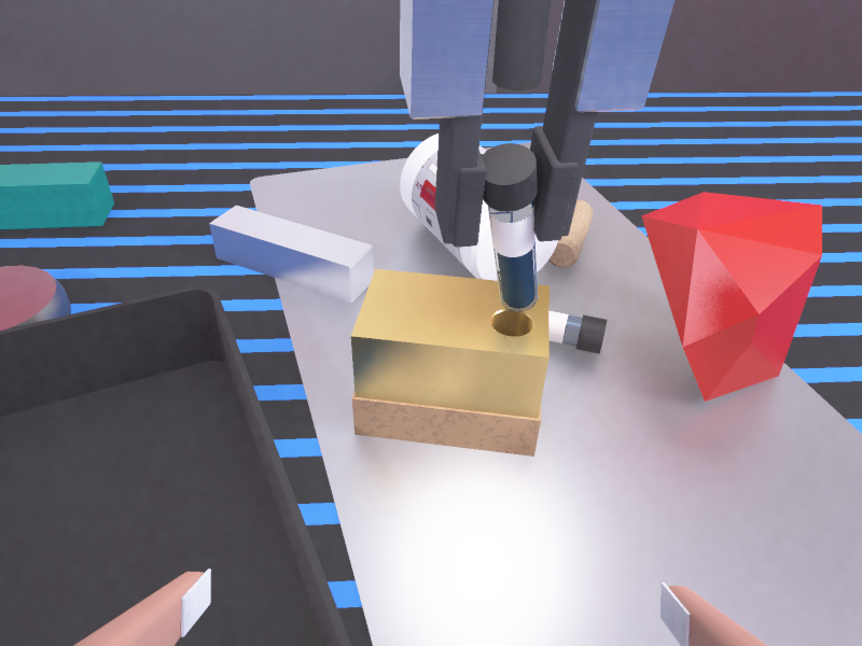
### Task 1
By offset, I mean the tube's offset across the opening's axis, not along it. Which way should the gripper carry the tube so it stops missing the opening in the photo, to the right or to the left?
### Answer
It should carry it to the left.
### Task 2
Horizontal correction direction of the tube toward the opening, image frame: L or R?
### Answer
L
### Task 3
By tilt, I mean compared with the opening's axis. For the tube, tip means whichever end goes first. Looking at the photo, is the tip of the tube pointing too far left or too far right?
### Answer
It's pointing too far right.
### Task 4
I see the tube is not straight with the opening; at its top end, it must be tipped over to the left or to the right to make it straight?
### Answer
It must be tipped to the right.
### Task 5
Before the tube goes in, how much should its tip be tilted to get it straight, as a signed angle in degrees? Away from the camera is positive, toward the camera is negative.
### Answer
-20°
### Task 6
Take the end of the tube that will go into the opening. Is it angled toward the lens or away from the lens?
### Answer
Away from the lens
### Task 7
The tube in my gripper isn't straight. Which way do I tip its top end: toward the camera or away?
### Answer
Away from the camera.
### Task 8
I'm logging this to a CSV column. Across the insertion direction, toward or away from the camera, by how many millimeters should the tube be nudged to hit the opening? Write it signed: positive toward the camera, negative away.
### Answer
3.1
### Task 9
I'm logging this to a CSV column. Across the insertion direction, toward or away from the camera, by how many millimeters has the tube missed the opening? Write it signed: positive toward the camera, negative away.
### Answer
-3.1
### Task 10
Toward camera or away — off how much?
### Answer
3.1 mm away from the camera.
